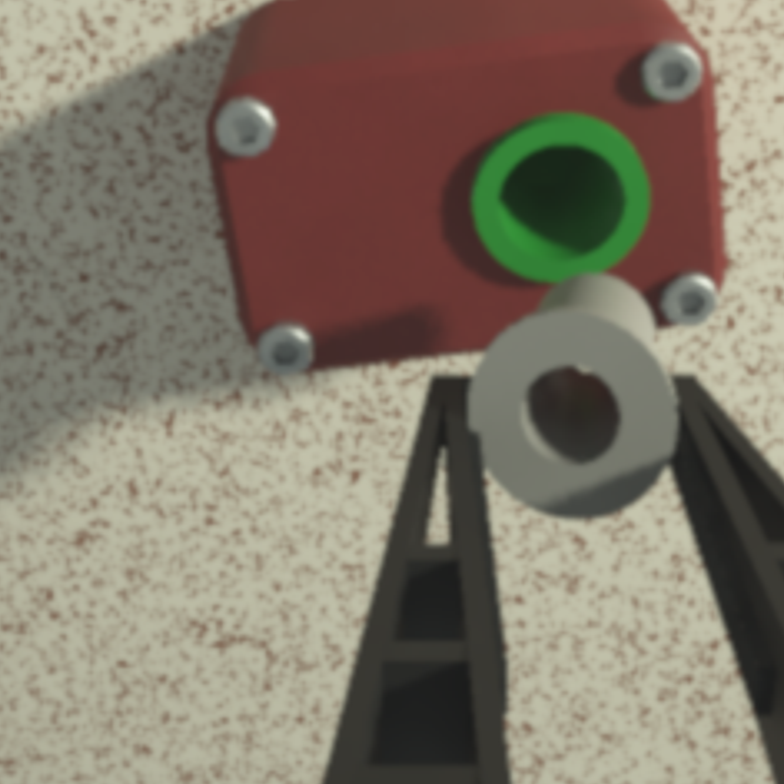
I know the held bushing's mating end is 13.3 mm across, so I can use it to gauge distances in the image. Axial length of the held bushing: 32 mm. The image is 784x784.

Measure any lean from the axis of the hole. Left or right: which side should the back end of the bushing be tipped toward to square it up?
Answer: Right
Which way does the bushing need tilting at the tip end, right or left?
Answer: Left
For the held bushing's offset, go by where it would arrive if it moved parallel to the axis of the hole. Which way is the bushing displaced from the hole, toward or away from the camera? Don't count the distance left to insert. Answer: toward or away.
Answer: away
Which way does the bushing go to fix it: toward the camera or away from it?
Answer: Toward the camera, 10.9 mm.
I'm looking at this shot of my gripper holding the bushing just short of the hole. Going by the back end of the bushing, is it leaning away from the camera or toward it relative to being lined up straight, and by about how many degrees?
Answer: Toward the camera, 20°
